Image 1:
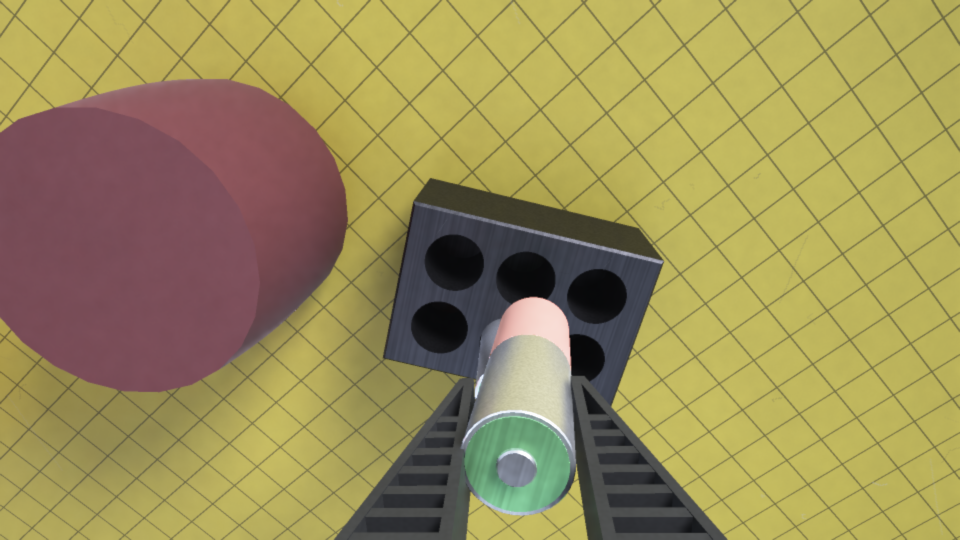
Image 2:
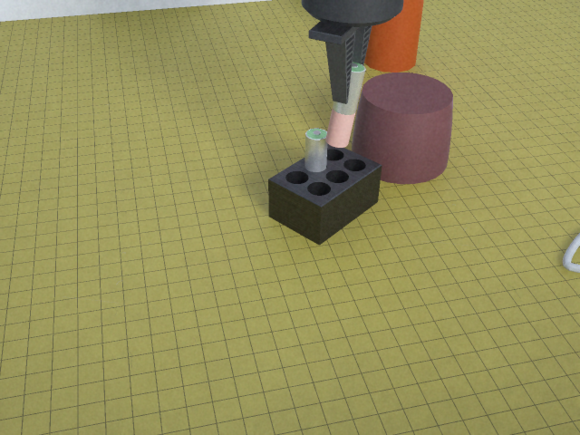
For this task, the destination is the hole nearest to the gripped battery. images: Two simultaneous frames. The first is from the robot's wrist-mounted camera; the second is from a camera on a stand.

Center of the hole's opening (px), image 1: (525, 280)
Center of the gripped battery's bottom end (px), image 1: (533, 330)
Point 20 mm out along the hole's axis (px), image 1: (527, 304)
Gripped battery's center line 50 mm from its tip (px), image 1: (522, 419)
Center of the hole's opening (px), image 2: (337, 176)
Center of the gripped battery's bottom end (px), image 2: (336, 141)
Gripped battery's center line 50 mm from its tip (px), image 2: (349, 84)
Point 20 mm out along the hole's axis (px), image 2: (338, 156)
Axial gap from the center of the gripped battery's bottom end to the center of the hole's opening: 33.6 mm
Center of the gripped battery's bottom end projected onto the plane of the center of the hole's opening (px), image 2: (334, 176)
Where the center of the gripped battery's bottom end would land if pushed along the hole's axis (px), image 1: (530, 284)
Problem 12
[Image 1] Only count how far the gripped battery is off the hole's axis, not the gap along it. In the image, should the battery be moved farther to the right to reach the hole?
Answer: No
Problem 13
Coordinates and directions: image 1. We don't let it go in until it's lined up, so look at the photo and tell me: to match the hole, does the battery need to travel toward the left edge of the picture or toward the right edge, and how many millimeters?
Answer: Toward the left edge, 1.3 mm
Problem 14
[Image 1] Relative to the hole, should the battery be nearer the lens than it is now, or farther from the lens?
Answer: Nearer
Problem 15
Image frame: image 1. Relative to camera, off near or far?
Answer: Far
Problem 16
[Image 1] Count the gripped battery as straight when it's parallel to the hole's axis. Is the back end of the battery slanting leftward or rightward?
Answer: It slants leftward.
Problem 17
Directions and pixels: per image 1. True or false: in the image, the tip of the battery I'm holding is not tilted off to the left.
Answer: True
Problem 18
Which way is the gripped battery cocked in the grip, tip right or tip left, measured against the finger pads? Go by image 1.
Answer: Right
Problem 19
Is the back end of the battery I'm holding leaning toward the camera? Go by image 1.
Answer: Yes.
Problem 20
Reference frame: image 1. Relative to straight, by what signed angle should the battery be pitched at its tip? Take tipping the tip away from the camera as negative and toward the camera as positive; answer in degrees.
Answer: +7°
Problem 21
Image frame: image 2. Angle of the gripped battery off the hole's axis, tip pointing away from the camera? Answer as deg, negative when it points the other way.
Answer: -2
